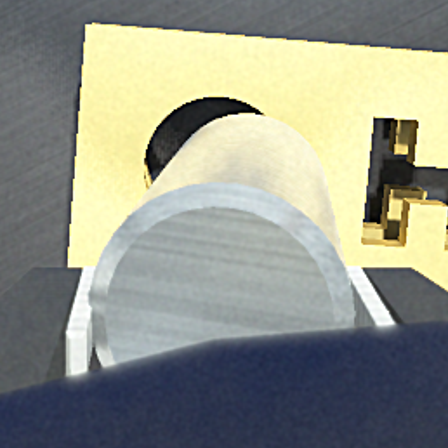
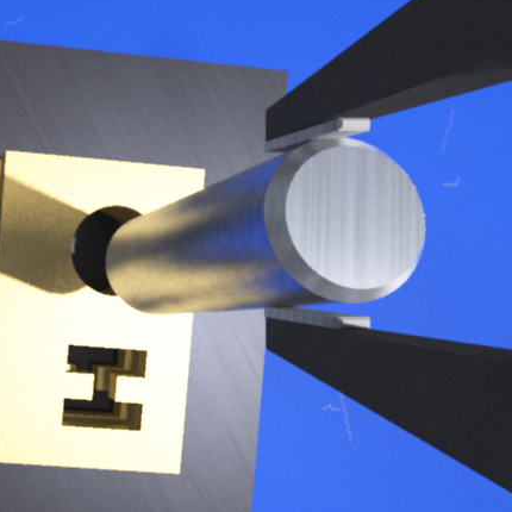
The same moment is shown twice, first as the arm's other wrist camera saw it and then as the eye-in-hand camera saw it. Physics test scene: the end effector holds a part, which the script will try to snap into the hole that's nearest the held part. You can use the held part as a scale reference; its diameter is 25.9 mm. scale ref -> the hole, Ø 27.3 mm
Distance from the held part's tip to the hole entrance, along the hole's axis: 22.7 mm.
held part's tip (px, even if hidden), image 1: [247, 190]
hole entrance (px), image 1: [216, 168]
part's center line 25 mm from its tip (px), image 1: [239, 223]
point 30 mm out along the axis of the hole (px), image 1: [226, 199]
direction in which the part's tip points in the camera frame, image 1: [0.12, -0.08, 0.99]
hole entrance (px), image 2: [116, 250]
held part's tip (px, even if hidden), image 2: [151, 265]
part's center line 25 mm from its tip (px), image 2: [203, 253]
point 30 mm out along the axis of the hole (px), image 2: [164, 250]
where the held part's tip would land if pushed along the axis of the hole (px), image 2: [116, 264]
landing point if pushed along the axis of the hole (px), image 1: [236, 168]
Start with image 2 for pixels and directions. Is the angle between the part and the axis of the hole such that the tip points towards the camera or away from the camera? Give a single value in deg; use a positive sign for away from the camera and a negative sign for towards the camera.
0.2
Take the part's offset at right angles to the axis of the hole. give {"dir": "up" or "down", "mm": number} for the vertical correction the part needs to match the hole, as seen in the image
{"dir": "up", "mm": 4}
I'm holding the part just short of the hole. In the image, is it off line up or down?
down
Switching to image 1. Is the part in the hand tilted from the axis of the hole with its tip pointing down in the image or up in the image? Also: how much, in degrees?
0.1° up
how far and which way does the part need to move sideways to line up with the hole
4 mm left
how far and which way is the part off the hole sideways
4 mm right
